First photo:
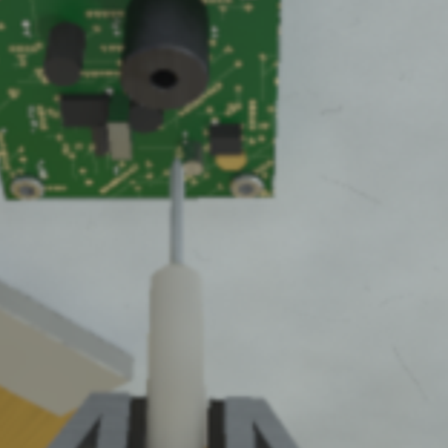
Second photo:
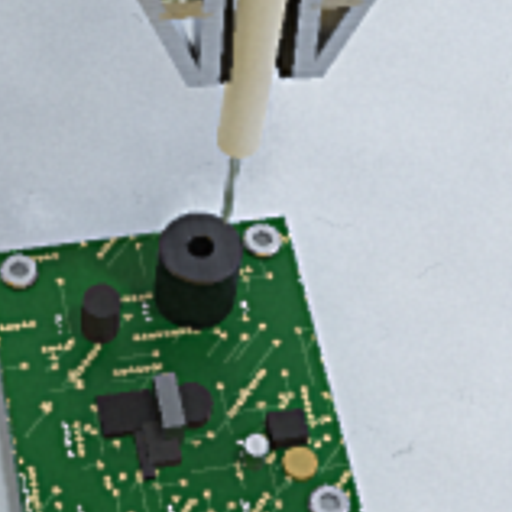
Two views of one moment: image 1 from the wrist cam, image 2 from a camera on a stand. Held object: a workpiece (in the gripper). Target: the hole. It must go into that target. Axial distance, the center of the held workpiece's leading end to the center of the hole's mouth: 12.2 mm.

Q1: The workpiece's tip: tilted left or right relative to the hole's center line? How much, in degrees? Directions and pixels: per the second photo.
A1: left, 0.5 deg
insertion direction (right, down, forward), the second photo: [-0.03, 0.60, 0.80]
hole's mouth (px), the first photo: (163, 80)
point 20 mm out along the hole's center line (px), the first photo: (159, 180)
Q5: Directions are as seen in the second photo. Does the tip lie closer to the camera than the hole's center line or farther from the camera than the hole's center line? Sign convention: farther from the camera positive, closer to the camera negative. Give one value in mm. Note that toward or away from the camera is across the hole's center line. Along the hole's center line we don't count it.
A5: -3
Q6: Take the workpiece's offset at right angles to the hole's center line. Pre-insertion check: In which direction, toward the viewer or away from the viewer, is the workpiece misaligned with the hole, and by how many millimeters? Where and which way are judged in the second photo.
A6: Toward the viewer, 3 mm
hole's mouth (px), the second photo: (200, 246)
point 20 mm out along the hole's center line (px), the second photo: (210, 178)
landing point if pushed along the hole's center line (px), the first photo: (178, 97)
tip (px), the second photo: (224, 224)
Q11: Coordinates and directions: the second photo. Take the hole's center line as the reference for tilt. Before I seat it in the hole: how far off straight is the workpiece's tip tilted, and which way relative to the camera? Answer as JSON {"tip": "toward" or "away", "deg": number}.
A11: {"tip": "toward", "deg": 2.2}
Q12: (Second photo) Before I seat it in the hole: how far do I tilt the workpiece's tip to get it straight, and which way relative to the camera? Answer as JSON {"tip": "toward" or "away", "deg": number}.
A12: {"tip": "away", "deg": 2.2}
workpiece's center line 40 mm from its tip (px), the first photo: (175, 411)
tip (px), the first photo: (177, 156)
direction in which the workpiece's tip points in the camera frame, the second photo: [-0.04, 0.63, 0.77]
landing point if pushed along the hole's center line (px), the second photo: (218, 264)
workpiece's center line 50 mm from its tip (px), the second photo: (258, 21)
